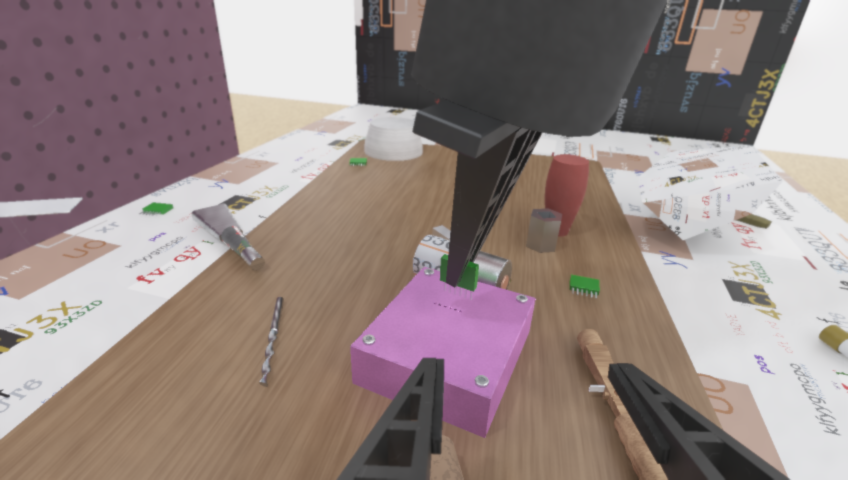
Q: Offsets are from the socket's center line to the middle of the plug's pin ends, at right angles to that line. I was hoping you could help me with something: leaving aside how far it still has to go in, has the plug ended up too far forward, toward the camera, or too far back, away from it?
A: forward

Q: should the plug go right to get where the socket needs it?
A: no

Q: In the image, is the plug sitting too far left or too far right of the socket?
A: Right

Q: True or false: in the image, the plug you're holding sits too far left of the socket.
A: False
